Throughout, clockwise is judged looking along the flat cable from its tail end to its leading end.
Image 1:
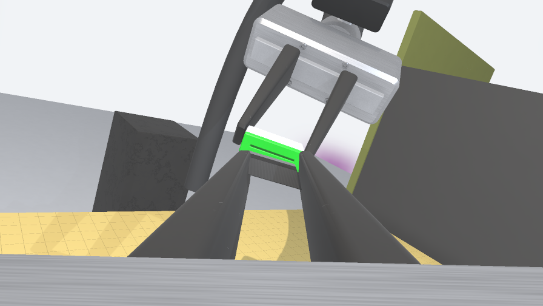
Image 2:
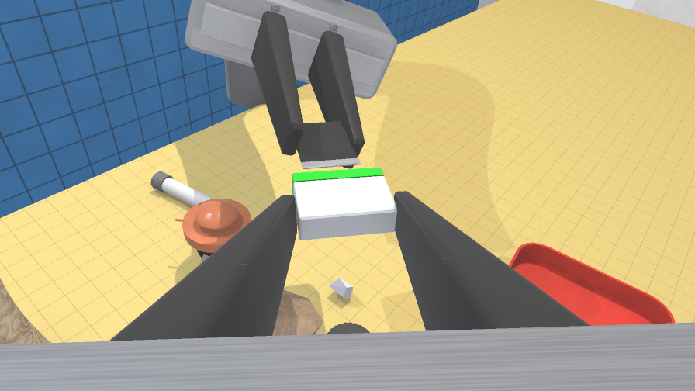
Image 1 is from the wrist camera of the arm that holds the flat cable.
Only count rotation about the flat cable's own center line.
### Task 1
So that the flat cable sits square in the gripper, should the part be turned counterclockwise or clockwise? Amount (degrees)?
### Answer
Counterclockwise, 17°
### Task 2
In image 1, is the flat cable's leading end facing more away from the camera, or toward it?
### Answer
Away
